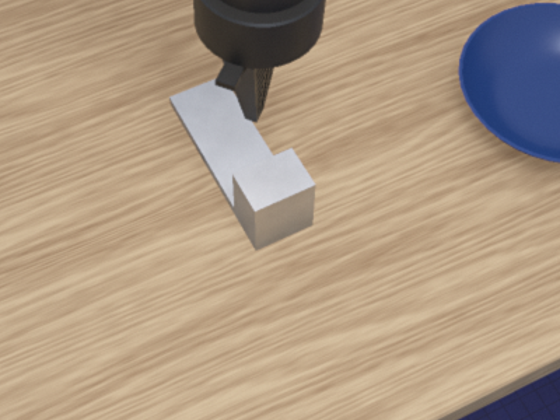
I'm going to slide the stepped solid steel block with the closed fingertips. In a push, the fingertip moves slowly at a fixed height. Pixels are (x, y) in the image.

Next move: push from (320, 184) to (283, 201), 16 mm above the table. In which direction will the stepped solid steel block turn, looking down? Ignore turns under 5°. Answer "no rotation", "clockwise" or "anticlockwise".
clockwise

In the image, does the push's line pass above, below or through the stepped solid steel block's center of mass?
Below it

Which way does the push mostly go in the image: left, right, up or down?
left
